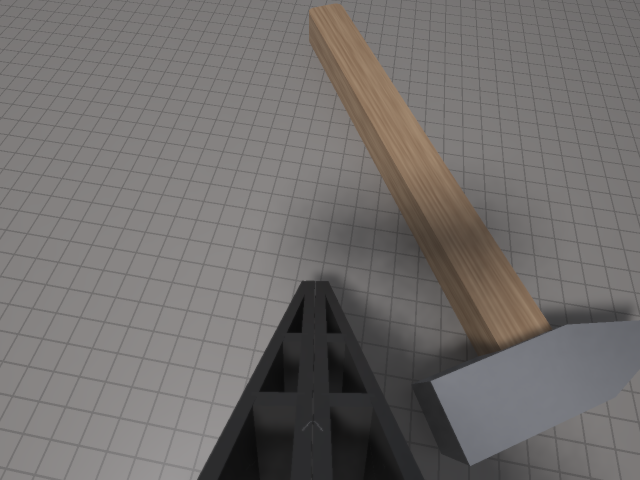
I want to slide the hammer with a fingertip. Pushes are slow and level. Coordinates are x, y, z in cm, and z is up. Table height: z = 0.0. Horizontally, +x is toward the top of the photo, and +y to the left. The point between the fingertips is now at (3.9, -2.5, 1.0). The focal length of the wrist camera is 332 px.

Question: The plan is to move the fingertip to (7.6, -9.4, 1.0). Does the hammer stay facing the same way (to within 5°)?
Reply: No
